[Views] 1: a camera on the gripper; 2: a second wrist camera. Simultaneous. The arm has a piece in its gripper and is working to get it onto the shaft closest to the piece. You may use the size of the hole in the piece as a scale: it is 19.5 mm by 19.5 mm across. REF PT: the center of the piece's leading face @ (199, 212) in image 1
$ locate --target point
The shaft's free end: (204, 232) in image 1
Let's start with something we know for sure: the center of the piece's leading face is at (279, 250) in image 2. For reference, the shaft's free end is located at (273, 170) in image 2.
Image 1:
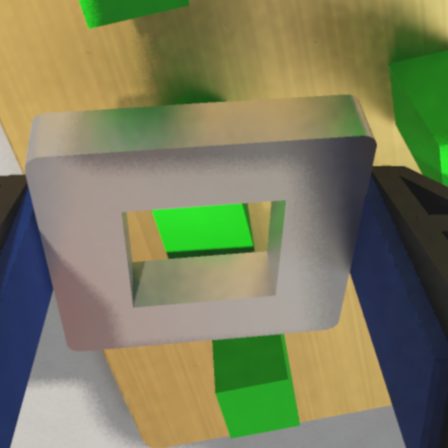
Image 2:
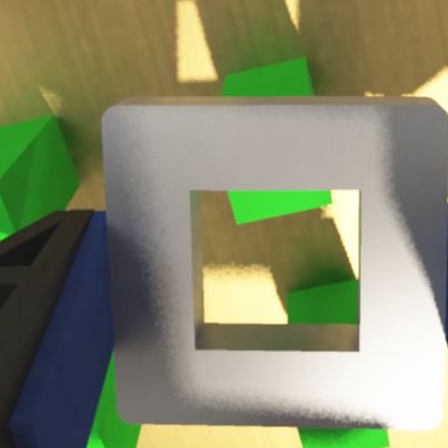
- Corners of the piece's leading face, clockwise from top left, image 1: (29, 112), (361, 91), (325, 285), (71, 306)
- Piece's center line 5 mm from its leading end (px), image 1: (202, 241)
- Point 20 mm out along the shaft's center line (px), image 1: (210, 339)
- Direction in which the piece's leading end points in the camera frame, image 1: [-0.10, -0.63, 0.77]
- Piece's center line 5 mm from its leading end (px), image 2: (277, 264)
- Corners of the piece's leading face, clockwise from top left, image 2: (118, 96), (440, 95), (433, 396), (133, 391)
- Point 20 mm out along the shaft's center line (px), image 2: (270, 250)
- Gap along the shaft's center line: 5.7 mm
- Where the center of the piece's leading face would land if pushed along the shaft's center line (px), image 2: (280, 228)
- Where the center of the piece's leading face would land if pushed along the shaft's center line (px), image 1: (198, 186)

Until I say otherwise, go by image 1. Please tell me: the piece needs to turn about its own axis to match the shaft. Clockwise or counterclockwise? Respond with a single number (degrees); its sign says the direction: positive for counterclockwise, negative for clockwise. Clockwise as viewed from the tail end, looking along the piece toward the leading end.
12

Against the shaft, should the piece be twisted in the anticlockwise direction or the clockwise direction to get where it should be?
anticlockwise

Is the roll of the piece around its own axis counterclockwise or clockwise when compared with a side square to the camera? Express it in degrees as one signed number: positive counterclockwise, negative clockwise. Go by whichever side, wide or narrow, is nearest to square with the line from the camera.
-4

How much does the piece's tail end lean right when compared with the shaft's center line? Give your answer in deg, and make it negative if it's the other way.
3

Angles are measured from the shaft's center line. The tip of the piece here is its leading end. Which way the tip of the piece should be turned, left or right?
It should be turned to the right.

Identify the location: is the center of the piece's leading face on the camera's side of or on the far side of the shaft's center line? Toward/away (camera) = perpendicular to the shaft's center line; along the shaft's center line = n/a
Camera's side

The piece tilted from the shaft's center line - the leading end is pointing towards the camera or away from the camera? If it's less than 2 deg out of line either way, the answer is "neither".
Towards

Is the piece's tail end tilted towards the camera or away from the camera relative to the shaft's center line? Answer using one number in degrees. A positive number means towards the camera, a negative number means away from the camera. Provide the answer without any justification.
-11

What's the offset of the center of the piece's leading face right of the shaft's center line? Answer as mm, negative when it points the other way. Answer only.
-0.5

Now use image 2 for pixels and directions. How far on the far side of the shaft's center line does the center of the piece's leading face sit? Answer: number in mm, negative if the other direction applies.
8.4

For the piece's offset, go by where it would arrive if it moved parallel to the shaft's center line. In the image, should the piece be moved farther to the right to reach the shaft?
No

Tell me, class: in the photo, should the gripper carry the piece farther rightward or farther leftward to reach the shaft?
It should carry it farther leftward.
